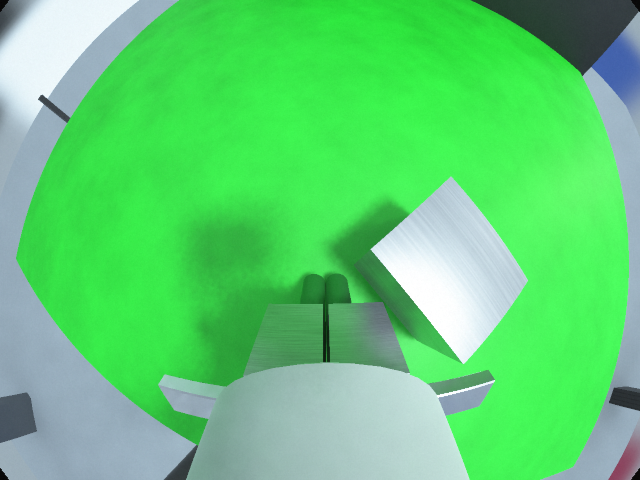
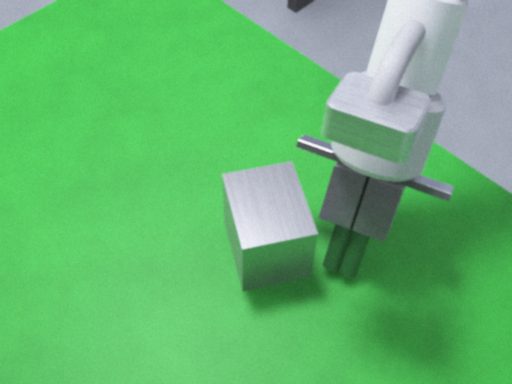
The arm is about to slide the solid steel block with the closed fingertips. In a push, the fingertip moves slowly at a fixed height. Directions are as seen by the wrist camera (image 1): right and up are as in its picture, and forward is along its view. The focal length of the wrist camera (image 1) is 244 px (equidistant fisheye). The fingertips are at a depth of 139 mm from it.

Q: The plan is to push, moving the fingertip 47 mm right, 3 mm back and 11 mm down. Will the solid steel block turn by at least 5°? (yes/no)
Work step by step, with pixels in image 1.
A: The push goes from (325, 284) to (404, 302).
In image 1, it goes mostly right.
The center of mass is at (434, 273). Projected to the push's height, it's at (418, 276).
The push's line passes below the center of mass.
Pushing right, below the center of mass, turns it counterclockwise.
Answer: yes

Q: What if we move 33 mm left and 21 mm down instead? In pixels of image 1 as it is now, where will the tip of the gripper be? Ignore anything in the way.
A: (270, 318)

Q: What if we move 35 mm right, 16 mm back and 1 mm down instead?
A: (391, 290)

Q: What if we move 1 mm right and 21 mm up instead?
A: (326, 248)

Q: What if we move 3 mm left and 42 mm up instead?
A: (320, 211)

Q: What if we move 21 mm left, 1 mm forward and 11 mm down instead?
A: (289, 302)
